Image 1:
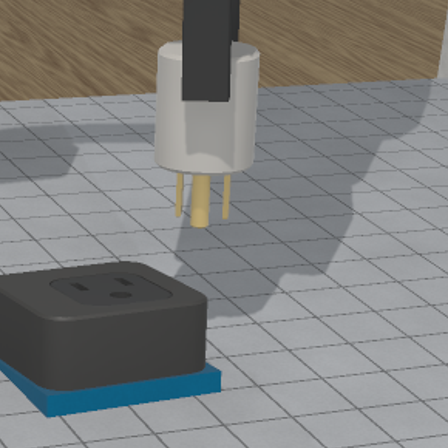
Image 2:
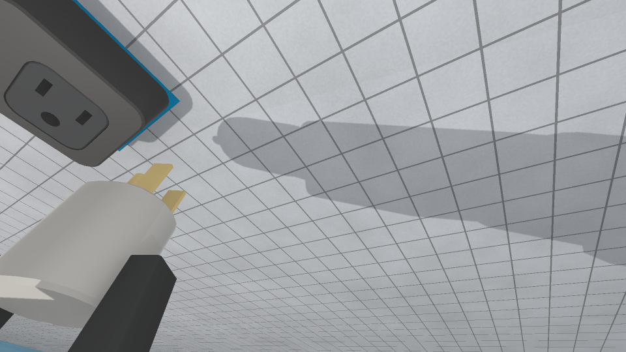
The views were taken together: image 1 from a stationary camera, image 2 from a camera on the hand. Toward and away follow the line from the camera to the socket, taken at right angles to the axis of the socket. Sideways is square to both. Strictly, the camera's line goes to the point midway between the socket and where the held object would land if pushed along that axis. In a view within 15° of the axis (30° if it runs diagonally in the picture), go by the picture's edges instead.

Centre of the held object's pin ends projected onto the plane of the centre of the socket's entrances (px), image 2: x=172, y=160
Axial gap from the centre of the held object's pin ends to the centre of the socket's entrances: 11 mm
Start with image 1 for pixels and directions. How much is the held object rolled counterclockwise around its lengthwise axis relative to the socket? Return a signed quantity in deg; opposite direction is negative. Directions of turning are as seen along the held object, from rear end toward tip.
-33
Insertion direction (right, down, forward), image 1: [-0.01, 0.94, 0.35]
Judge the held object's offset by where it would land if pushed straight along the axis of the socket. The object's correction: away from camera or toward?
Toward the camera.
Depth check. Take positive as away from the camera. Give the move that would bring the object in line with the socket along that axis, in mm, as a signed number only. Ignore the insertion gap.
-31
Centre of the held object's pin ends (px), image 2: x=157, y=177
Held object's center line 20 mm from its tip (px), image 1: x=204, y=147
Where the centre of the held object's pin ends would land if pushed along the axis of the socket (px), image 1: x=199, y=260
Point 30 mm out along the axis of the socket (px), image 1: x=112, y=173
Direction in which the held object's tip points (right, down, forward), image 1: [-0.02, 0.93, 0.38]
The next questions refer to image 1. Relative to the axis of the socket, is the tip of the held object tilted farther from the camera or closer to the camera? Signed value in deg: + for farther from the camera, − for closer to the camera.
2
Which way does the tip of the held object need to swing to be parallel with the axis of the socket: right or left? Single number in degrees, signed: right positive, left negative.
1
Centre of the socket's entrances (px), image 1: x=110, y=289
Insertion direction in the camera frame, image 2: [0.03, -0.65, 0.76]
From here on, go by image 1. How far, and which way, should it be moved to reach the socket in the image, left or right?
23 mm left
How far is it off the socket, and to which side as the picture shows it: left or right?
23 mm to the right
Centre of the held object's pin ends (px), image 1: x=200, y=220
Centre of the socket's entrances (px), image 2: x=57, y=111
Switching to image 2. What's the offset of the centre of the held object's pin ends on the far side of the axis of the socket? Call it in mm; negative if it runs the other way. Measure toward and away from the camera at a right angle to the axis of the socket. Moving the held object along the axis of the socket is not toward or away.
-17
